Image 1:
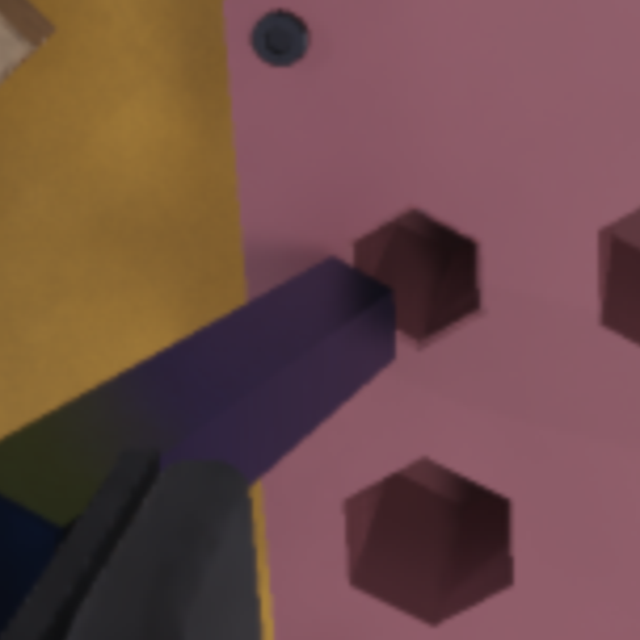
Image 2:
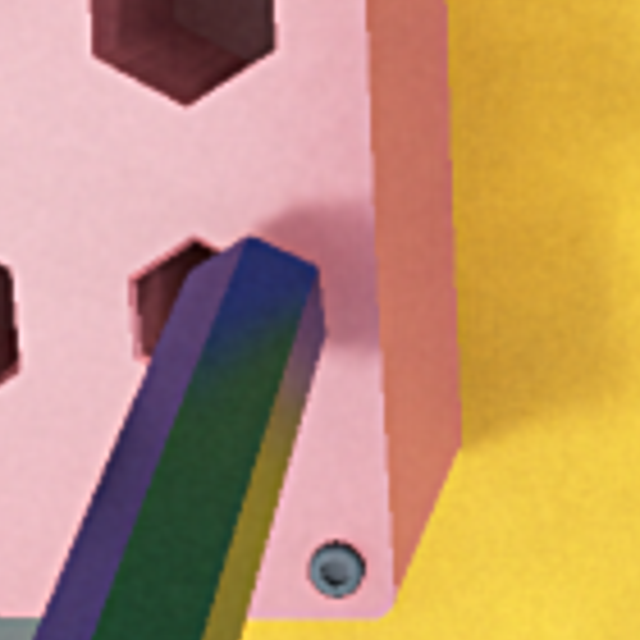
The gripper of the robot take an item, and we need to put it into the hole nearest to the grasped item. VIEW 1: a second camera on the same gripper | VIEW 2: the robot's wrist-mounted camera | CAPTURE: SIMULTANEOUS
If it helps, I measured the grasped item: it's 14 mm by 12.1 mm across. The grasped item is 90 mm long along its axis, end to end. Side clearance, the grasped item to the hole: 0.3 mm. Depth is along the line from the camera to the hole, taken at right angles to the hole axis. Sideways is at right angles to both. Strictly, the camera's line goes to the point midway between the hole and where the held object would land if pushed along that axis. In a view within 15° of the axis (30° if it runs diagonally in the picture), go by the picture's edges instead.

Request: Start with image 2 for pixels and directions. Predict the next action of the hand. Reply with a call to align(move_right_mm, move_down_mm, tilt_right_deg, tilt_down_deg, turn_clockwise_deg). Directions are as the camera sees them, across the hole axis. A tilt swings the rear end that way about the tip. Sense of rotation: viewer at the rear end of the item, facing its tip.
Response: align(-7.3, 2.8, -3, -12, 1)
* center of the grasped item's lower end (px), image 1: (336, 323)
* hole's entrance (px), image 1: (415, 278)
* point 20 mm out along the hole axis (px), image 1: (385, 350)
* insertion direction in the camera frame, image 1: [0.00, -0.32, 0.95]
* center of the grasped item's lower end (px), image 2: (258, 302)
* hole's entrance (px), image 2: (199, 317)
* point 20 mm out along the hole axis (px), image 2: (143, 374)
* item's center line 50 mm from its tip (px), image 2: (151, 604)
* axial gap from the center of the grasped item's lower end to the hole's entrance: 6 mm
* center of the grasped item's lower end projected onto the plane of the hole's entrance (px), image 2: (271, 287)
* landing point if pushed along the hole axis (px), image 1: (346, 303)

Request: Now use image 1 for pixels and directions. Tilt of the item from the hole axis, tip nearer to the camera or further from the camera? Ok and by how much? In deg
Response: further, 9°
